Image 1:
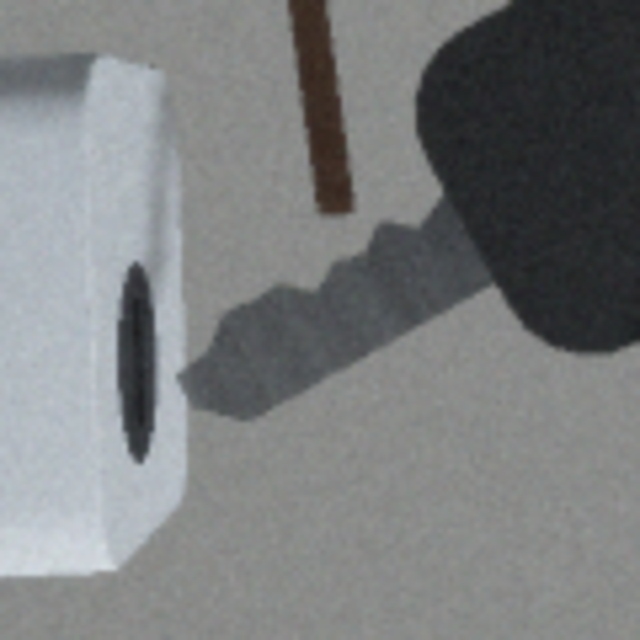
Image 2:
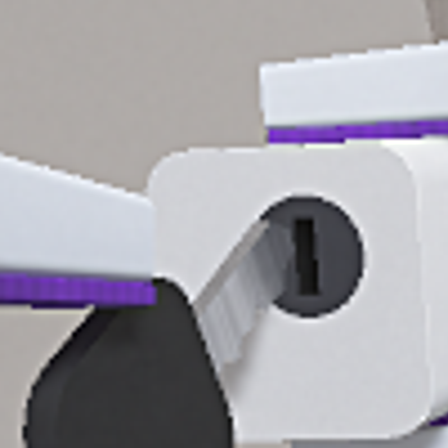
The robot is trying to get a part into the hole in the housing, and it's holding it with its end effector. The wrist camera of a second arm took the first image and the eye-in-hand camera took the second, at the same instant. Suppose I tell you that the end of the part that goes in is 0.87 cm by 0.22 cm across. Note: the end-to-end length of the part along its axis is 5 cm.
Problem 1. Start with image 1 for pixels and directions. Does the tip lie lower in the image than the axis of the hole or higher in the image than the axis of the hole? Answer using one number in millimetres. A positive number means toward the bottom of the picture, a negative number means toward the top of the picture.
2.2

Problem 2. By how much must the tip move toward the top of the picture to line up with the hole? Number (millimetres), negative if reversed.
2.2

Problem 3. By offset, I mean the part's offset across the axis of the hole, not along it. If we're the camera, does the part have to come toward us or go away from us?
toward us

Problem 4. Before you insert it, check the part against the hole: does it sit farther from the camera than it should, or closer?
Farther
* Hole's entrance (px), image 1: (138, 362)
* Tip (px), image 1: (185, 389)
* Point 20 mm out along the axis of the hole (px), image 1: (413, 348)
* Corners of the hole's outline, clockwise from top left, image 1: (132, 300), (139, 297), (143, 422), (136, 427)
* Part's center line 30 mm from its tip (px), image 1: (540, 190)
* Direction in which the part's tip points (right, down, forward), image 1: [-0.87, 0.48, -0.09]
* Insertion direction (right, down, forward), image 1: [-1.00, 0.04, -0.06]
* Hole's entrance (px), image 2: (306, 256)
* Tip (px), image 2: (283, 239)
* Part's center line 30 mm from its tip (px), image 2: (171, 396)
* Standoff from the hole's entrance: 3.1 mm
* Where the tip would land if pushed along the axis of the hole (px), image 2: (294, 237)
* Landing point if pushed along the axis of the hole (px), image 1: (142, 391)
